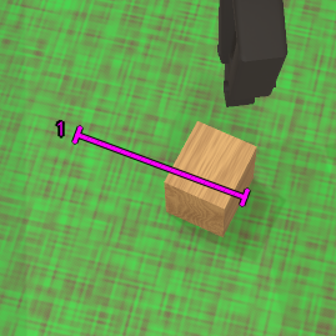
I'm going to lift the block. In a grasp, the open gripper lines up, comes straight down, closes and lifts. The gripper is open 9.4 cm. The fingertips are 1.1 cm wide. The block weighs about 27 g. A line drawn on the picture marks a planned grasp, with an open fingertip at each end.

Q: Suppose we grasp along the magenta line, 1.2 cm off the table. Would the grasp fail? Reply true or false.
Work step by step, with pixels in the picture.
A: Open fingertips: (77, 134) and (244, 197)
Way in: clear.
The fingers overlap it by 2.5 cm from their tips.
Width at the pads: 3.2 cm
Once gripped, the pads press on it head-on.
Weight: about 27 g
Center of mass: (210, 180), 0.1 cm horizontally from the middle of where it's gripped
The pads can hold that.
Answer: false
